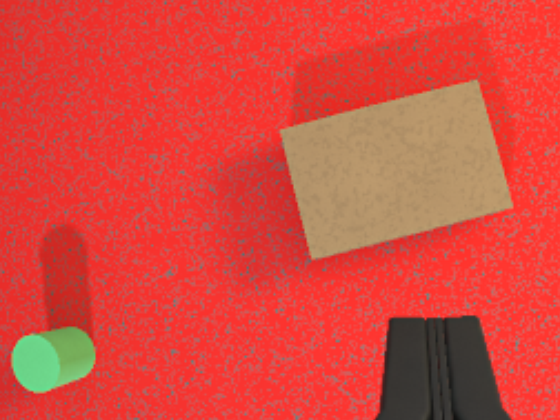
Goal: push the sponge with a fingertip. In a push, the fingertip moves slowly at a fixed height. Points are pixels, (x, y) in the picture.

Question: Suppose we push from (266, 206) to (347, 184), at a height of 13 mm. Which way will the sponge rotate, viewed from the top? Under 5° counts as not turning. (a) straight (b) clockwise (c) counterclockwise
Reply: a
